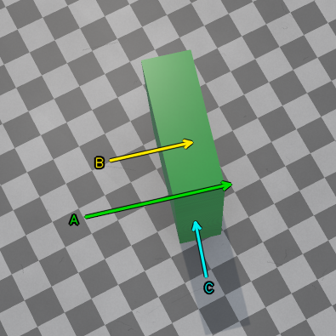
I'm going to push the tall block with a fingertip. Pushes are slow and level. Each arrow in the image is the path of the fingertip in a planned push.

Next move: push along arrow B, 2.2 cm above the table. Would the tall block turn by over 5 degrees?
Yes.
